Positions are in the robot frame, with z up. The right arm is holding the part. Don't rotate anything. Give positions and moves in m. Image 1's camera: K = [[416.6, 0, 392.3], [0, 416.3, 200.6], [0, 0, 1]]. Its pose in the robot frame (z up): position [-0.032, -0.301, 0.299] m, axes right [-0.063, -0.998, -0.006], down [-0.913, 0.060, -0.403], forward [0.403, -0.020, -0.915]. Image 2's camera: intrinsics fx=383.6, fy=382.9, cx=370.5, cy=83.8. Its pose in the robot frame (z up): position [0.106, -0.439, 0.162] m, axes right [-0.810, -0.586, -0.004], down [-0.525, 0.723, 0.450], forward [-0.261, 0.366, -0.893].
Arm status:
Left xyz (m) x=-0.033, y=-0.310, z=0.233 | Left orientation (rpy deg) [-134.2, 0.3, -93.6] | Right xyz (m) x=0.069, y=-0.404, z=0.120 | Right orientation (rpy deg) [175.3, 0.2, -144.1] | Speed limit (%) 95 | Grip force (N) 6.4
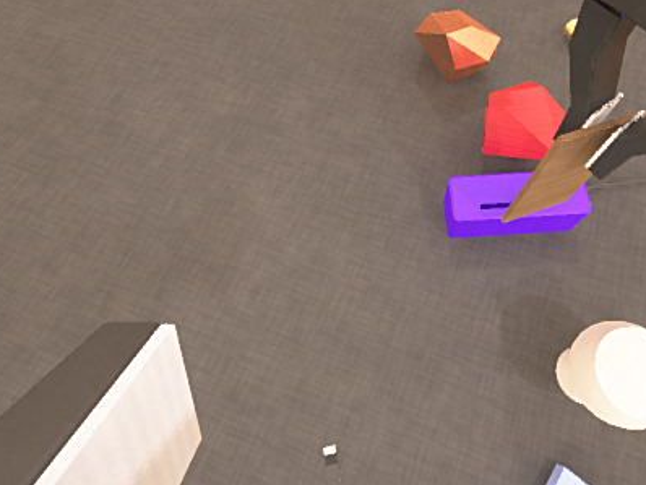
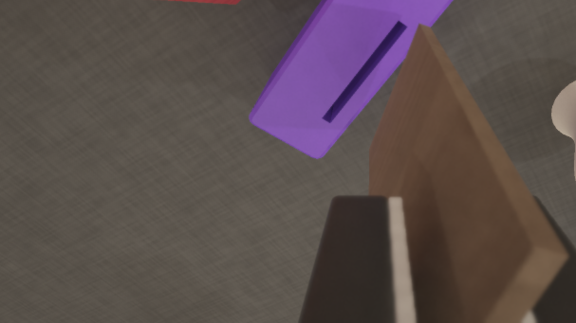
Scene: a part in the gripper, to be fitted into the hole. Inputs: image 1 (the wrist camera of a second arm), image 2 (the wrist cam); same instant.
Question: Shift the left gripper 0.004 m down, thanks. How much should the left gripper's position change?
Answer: x=0.000, y=0.000, z=-0.004
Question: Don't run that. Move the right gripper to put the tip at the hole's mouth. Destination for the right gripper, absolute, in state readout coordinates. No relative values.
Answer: x=0.079, y=-0.397, z=0.107
